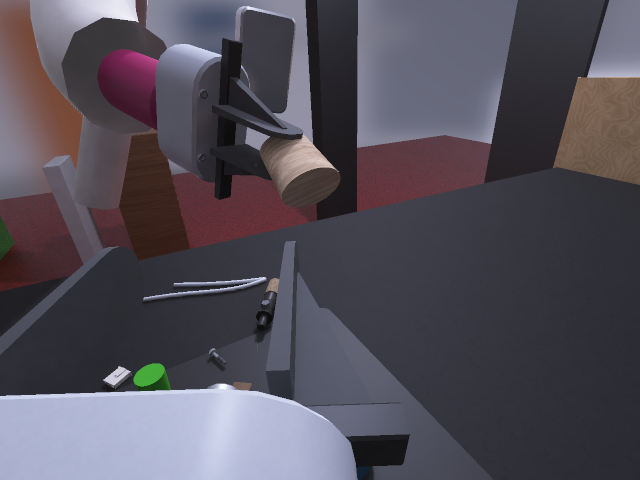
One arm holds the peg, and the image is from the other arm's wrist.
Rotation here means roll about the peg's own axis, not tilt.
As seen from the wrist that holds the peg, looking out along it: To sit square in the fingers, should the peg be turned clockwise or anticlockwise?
Anticlockwise

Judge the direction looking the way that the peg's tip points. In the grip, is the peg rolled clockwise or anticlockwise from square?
Clockwise
